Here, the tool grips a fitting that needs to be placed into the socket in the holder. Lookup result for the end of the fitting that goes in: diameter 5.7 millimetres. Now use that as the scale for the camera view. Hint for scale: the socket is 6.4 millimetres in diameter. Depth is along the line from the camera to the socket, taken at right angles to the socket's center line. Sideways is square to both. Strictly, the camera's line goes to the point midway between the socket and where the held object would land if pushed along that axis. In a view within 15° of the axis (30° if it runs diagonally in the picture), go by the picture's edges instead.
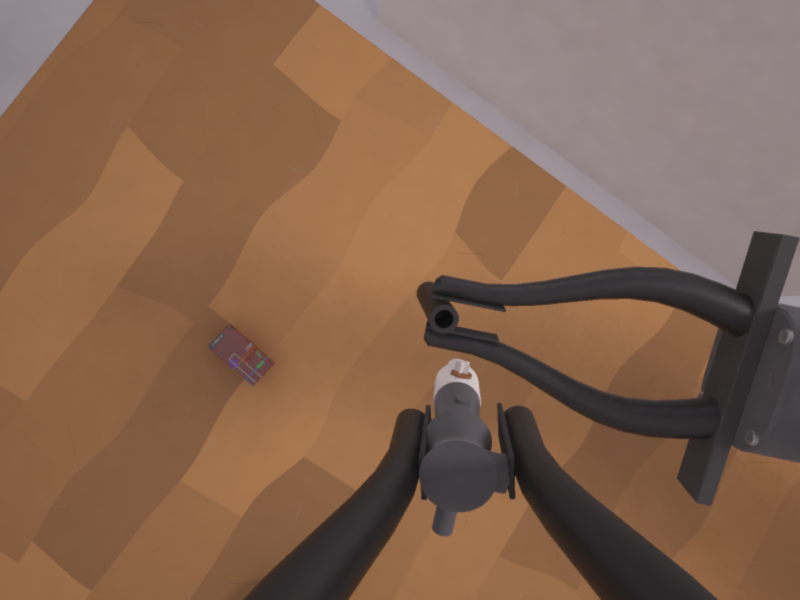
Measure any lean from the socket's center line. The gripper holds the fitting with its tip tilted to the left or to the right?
The tip is tilted to the right.

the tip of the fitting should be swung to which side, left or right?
left

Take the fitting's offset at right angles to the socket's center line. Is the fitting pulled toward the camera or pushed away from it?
pushed

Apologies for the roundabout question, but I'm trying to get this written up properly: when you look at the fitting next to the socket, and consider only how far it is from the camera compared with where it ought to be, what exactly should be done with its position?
Move it closer to the camera

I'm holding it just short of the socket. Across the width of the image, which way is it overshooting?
To the left.

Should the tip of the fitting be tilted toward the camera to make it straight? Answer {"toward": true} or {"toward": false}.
{"toward": true}

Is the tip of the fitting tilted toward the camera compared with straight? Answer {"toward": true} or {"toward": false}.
{"toward": false}

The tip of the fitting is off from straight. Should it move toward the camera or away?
toward
